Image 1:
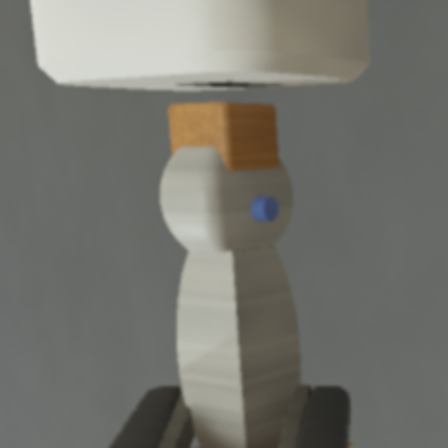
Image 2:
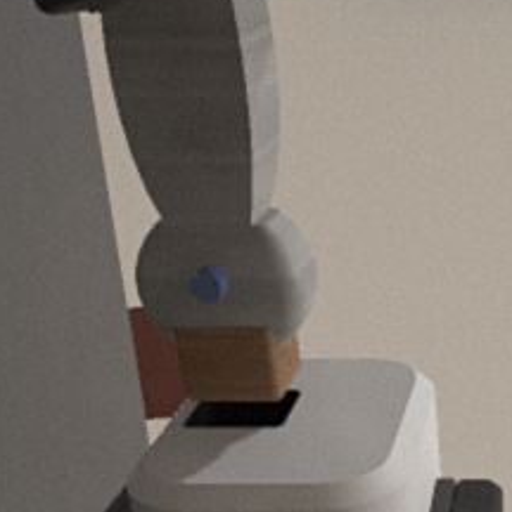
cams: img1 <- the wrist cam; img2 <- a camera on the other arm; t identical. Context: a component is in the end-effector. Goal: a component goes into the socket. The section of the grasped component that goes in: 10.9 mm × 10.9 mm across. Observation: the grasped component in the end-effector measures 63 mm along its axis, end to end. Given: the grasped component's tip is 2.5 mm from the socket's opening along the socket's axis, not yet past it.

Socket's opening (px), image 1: x=229, y=84
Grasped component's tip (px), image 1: x=222, y=104
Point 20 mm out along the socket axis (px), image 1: x=240, y=234
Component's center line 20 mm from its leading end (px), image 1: x=233, y=251
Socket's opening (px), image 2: x=243, y=408
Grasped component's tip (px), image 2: x=245, y=383
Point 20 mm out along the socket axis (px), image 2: x=216, y=236
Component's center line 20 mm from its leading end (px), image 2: x=218, y=209
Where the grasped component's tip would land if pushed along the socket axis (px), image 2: x=248, y=403
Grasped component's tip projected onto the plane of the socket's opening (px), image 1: x=221, y=85

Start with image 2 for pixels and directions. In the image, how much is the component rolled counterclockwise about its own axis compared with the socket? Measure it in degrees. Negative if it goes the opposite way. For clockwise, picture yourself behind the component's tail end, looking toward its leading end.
-1

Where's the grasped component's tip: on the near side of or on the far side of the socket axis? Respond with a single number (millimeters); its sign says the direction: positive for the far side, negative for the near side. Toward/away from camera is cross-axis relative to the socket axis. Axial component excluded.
1

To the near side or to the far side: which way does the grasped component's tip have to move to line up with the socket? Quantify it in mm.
1 mm to the near side

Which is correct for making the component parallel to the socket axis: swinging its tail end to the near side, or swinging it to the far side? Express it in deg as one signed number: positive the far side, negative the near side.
0

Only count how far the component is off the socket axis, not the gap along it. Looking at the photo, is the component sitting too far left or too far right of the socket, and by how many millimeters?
Too far right, 1 mm

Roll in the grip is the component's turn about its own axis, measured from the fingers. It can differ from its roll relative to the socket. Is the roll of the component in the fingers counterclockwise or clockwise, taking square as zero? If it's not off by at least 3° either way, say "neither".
Counterclockwise
